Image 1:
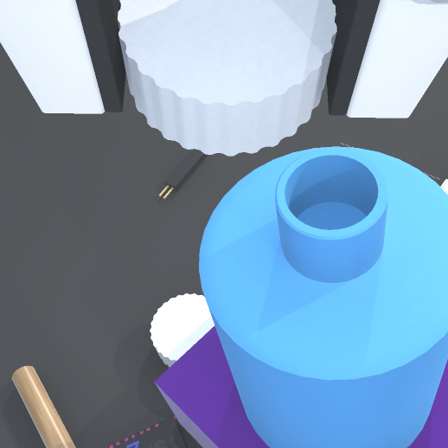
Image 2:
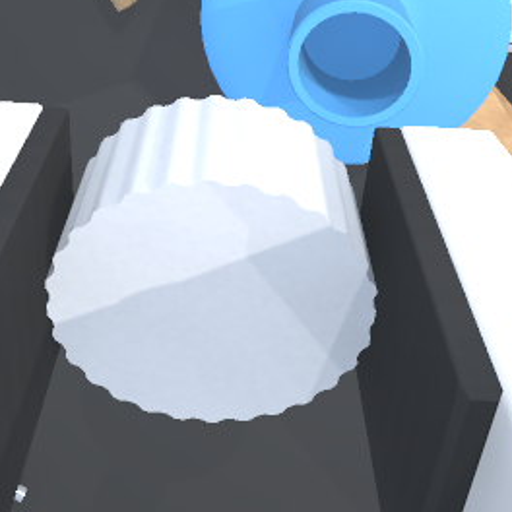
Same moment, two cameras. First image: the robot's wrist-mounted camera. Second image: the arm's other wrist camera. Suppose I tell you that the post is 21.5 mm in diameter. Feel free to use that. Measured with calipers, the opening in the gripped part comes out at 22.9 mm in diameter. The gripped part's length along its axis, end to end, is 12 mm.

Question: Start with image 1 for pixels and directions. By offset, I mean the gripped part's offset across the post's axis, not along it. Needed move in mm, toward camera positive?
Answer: -3.5 mm
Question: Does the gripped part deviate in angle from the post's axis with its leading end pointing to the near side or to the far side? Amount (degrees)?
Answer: Far side, 9°
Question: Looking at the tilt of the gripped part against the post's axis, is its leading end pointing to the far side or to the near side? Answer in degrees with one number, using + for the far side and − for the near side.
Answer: 9
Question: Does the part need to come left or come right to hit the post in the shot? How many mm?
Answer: Right, 15.1 mm
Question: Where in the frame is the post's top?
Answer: (330, 191)
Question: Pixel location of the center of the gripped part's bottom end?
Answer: (226, 70)
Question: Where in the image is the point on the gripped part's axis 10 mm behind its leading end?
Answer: (227, 23)
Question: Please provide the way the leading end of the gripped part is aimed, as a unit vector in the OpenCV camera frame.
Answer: [-0.01, 0.39, 0.92]
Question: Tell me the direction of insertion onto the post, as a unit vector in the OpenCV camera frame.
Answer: [0.14, 0.52, 0.84]
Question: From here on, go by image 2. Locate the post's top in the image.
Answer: (353, 65)
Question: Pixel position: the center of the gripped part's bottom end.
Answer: (216, 212)
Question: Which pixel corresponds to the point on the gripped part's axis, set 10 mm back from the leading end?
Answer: (211, 294)
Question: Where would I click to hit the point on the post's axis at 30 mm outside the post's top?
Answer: (362, 162)
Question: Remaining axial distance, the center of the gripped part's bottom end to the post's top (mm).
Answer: 37.0 mm
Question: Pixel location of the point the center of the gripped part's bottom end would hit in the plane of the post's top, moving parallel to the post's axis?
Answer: (258, 78)
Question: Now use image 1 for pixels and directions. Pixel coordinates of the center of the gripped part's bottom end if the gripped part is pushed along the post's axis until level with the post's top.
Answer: (253, 214)
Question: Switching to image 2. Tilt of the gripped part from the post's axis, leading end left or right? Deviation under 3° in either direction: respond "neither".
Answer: Left
